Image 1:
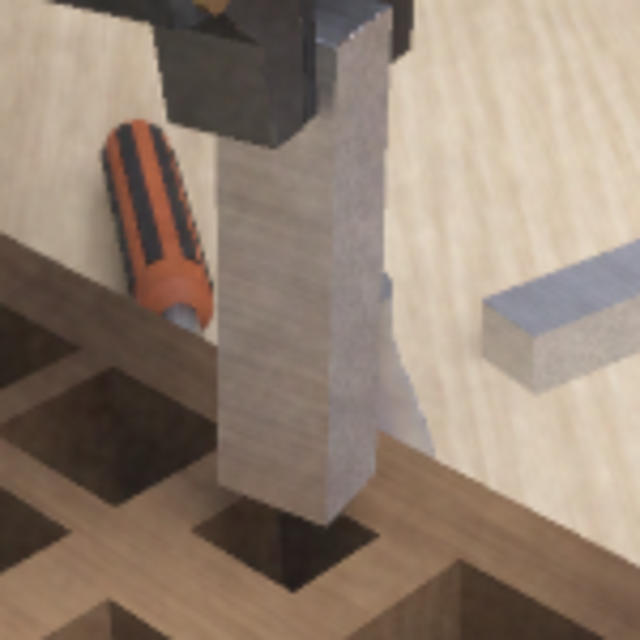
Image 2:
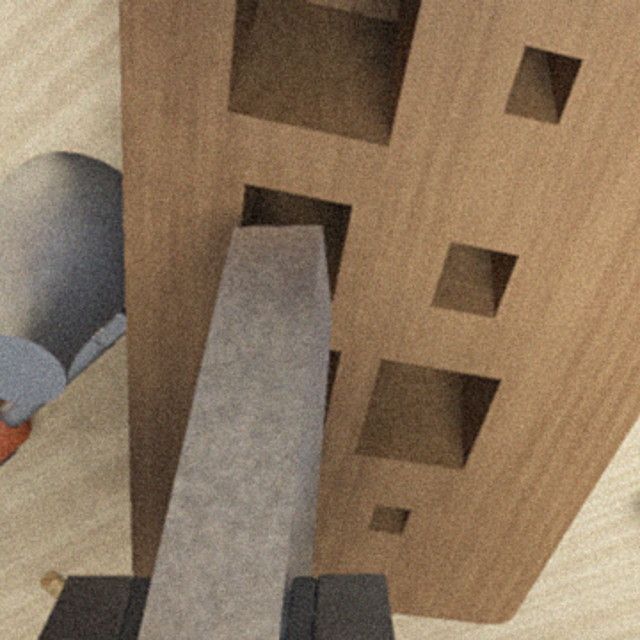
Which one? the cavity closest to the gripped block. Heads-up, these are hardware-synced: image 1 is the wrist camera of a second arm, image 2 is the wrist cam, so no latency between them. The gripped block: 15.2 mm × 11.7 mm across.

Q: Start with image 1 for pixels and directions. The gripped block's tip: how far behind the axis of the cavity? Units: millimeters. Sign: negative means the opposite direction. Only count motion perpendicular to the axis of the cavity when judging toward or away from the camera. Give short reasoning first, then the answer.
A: Image 1: leading end at x=297, y=479, cavity at x=284, y=532
Image 2: leading end at x=285, y=272, cavity at x=291, y=246
Let g be the gap along the axis, d the offset away from image 1's camera, and s the offset to the right in image 1
s ≈ 1.8 mm
In image 1 it looks 6.2 mm out along the axis: 0.8 g + 0.59 d = 6.2
In image 2 it looks -0.3 mm across the axis (right is positive): -0.67 d - 0.75 s = -0.3
Solving: g = 8.9 mm, d = -1.6 mm
=> -1.6
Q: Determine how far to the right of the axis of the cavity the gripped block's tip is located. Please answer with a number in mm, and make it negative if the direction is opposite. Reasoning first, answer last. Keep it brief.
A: Leading end at x=297, y=479, cavity at x=284, y=532
Gap along the axis ≈ 8.9 mm
Pushed straight in, it lands at x=299, y=539
Its miss has a component of 14.5 px to the right
Scale that way ≈ 8.13 px/mm
Offset = 14.5 / 8.13 = 1.8 mm
=> 1.8
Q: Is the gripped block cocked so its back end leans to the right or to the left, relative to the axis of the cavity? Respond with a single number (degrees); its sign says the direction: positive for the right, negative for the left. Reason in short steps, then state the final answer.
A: Leading end at x=297, y=479
30 mm back along its center line: x=300, y=273
If it were straight, that would be at x=289, y=265
The difference has a component of 10.7 px to the right
At about 8.68 px/mm, that's 10.7 / 8.68 = 1.2 mm
Its back end leans asin(1.2 / 30) = 2° that way, so its leading end points to the left
=> 2
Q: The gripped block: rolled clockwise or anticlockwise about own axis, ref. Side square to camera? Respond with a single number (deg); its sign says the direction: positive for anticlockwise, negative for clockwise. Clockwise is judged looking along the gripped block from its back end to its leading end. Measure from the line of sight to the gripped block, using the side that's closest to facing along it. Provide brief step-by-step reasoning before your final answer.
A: Across its leading end, its midline runs from x=244, y=459 to x=351, y=500
Square to the camera, that would run from x=234, y=480 to x=359, y=479
So it's rolled about 31° clockwise
=> -31
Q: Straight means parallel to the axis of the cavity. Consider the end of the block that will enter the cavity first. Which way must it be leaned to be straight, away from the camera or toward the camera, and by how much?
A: Toward the camera, 4°
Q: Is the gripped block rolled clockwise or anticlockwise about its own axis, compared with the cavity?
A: anticlockwise
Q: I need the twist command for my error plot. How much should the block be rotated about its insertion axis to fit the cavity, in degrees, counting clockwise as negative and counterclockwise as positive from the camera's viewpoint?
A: -14°
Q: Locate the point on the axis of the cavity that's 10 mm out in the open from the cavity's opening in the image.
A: x=282, y=465
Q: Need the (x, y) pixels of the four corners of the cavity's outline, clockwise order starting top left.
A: x=188, y=530, x=277, y=476, x=381, y=535, x=293, y=593
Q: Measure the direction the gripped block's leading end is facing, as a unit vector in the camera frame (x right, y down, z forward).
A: [-0.06, 0.88, 0.46]
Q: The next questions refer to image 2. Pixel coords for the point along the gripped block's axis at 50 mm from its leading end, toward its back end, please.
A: x=241, y=565
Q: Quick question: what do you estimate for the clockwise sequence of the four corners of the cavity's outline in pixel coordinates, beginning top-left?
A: x=244, y=183, x=353, y=205, x=333, y=302, x=235, y=284
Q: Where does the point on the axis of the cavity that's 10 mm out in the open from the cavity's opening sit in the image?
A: x=284, y=291
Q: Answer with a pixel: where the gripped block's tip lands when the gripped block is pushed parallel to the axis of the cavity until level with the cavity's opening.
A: x=291, y=233
